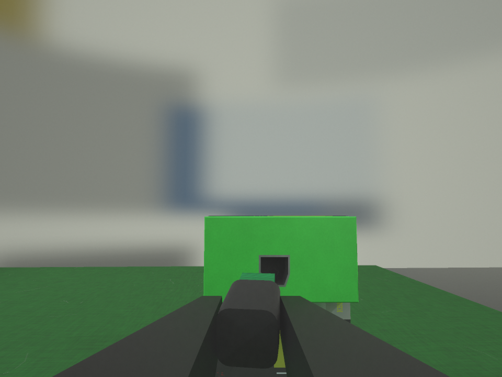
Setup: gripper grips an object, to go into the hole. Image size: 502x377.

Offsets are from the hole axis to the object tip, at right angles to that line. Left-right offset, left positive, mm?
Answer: 9.0 mm
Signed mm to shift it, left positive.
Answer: -9.0 mm
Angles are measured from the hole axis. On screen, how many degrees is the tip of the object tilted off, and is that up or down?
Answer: 8°, up
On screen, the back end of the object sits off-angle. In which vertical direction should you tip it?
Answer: Up
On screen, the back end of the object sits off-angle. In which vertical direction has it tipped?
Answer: Down
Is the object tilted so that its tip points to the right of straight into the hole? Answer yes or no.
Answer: yes
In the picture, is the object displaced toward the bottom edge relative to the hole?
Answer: Yes
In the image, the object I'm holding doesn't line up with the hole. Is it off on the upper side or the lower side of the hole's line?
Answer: lower
